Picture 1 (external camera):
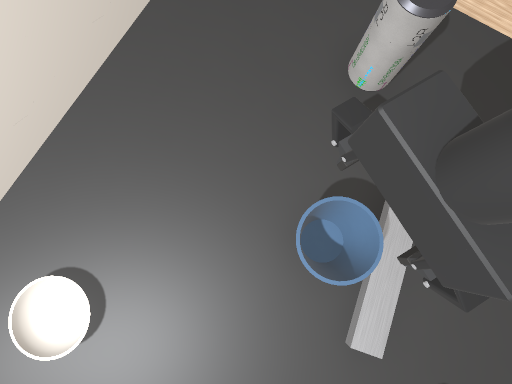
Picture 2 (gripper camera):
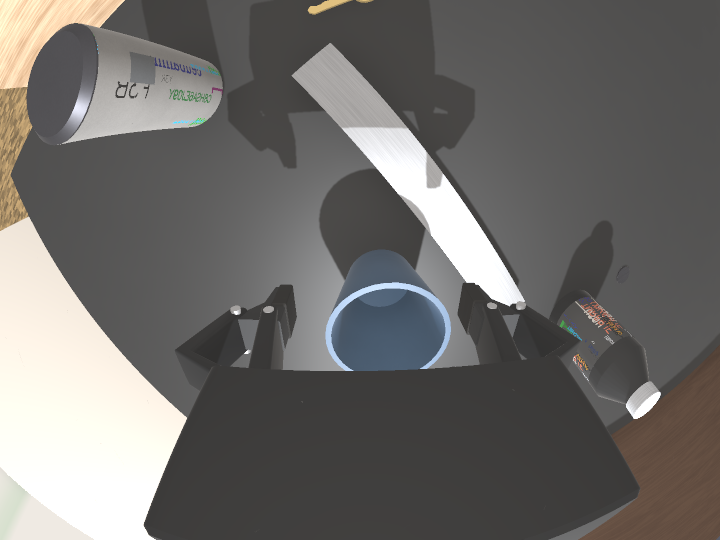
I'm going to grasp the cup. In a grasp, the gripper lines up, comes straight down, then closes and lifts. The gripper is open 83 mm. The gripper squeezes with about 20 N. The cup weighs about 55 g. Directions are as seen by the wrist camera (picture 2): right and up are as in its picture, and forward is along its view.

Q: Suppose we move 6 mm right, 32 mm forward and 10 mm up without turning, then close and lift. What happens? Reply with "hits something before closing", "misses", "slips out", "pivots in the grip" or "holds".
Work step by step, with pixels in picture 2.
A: Open fingertips: (316, 280) and (453, 278)
Their height above the table: 61 mm
Way in: clear.
The fingers overlap it by 15 mm from their tips.
They meet a corner or a slope.
That's too steep for friction to hold.
Answer: slips out

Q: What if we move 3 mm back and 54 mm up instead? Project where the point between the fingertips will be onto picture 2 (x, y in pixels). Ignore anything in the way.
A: (378, 191)

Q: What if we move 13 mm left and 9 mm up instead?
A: (351, 281)
